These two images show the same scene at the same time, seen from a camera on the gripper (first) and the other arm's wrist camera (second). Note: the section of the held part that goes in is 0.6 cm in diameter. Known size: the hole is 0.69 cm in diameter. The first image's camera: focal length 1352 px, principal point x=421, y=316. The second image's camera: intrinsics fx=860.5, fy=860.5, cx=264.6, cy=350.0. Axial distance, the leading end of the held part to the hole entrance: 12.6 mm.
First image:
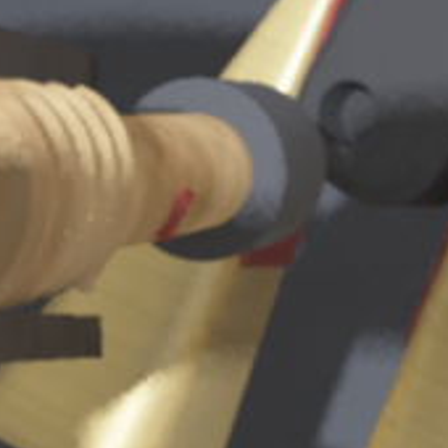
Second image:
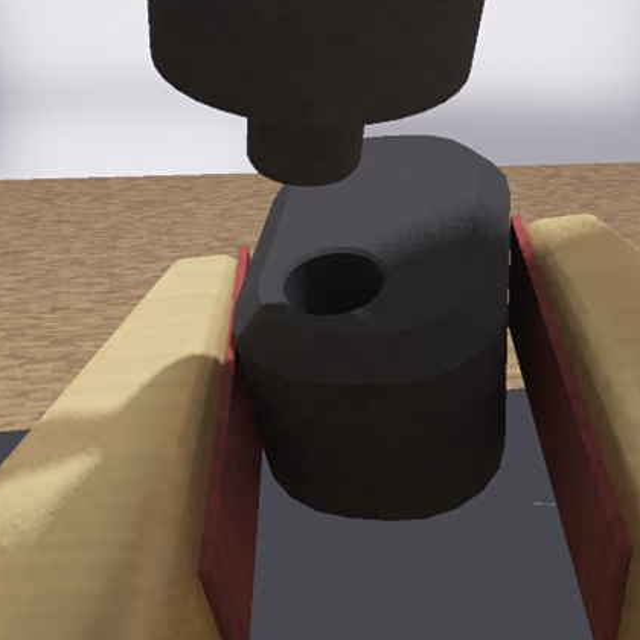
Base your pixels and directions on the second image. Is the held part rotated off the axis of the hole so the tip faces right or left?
left

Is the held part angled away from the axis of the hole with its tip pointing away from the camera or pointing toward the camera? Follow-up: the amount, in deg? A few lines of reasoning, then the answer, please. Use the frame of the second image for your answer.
If it were straight, the held part would be seen about 61° from end-on
It's seen about 60° from end-on
Its rear end leans 61 - 60 = 1° toward the camera, so its tip points away from the camera
Final answer: away, 1 degree

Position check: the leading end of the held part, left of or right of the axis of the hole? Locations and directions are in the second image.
left

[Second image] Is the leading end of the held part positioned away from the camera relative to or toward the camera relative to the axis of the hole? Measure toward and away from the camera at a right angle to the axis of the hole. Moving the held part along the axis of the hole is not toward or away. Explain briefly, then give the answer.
The second image: tip at x=303, y=157, hole at x=332, y=279
The first image: tip at x=266, y=162, hole at x=345, y=114
Let g be the gap along the axis, d the offset away from the second image's camera, and s the offset to the right in the second image
s ≈ -0.6 mm
In the second image it looks 6.6 mm out along the axis: 0.8 g + 0.6 d = 6.6
In the first image it looks 5.7 mm across the axis (down is positive): -0.99 d + 0.13 s = 5.7
Solving: g = 12.6 mm, d = -5.8 mm
Final answer: toward
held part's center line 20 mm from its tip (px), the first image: x=187, y=172
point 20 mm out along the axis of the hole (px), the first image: x=248, y=98
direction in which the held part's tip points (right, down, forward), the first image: [0.21, -0.15, 0.96]
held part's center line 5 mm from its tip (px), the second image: x=309, y=66
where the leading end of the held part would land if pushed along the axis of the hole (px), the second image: x=331, y=336
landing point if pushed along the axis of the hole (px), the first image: x=326, y=166

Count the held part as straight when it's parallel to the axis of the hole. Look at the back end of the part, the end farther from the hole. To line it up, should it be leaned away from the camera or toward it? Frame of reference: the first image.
Away
